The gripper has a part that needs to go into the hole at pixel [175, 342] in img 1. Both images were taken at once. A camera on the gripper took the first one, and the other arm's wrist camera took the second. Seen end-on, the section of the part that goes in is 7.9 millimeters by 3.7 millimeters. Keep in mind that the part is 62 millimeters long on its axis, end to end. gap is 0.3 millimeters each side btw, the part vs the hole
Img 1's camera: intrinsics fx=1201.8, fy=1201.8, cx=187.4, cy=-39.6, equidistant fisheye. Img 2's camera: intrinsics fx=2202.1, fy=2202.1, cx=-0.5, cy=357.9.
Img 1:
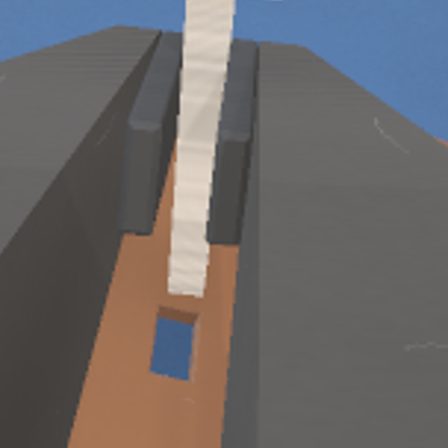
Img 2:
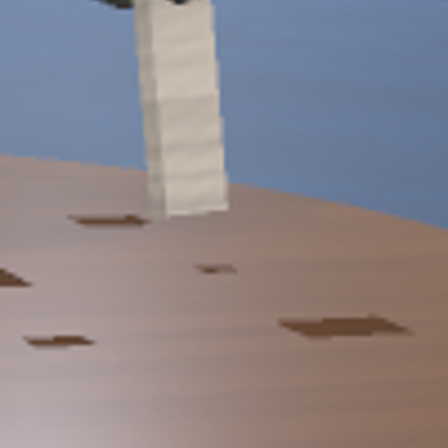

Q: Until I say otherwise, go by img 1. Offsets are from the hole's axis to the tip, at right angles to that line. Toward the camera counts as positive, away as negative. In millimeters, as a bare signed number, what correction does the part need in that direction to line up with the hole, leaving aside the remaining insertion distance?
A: 10
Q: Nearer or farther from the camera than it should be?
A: farther
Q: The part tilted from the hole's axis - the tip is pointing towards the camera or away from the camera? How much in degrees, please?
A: away, 8 degrees
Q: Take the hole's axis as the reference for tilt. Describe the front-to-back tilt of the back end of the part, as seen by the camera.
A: Leaning toward the camera
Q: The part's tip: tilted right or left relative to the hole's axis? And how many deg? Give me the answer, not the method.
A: right, 10 degrees
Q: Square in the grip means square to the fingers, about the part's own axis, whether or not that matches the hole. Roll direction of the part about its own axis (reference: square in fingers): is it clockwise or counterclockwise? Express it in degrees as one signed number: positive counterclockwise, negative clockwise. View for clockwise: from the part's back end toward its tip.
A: 0
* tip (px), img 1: (189, 263)
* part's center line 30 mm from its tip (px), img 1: (206, 67)
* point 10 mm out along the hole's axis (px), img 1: (202, 284)
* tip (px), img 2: (189, 212)
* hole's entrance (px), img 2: (111, 221)
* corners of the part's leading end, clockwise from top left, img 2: (151, 216), (211, 209), (228, 209), (167, 216)
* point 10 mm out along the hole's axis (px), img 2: (119, 132)
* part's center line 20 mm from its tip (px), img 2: (174, 34)
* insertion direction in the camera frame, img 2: [-0.08, 0.96, 0.26]
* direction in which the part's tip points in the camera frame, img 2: [0.09, 0.99, 0.12]
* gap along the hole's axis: 1 mm
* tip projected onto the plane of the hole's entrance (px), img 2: (188, 219)
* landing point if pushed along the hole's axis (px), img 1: (187, 268)
